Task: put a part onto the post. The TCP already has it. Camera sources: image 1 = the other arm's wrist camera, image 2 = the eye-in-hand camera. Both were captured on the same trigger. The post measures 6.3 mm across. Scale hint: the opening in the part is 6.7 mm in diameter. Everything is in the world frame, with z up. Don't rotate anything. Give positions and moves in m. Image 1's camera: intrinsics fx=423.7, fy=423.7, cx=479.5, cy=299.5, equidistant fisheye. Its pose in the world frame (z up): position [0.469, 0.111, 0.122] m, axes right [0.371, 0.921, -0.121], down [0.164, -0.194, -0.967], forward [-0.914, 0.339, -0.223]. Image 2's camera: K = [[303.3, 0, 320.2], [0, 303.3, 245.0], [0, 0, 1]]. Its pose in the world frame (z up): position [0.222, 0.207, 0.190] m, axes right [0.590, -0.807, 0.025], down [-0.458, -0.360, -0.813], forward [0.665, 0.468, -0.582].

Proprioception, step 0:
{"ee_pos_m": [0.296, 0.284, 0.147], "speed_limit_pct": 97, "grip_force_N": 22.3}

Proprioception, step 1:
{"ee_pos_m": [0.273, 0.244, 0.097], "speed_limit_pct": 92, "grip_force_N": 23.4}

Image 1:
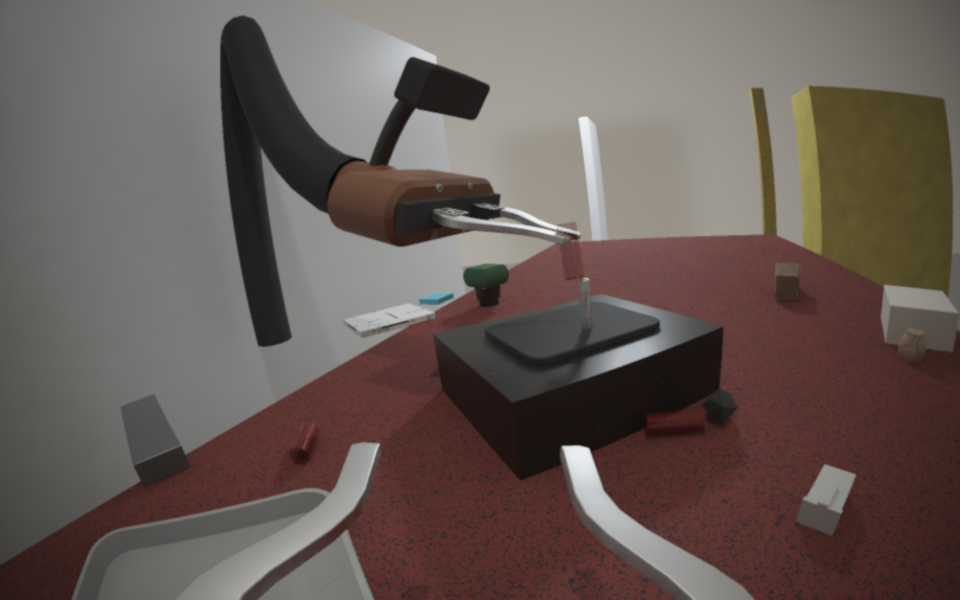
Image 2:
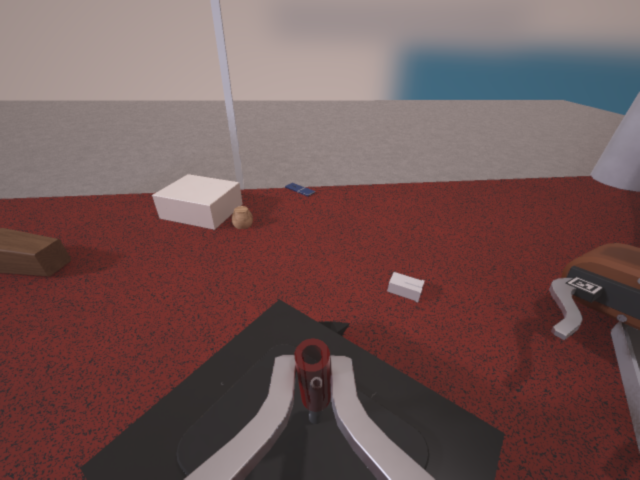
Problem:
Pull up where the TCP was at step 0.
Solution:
[0.296, 0.284, 0.147]
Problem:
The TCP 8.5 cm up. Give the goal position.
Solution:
[0.273, 0.244, 0.182]
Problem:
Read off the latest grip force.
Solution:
23.4 N
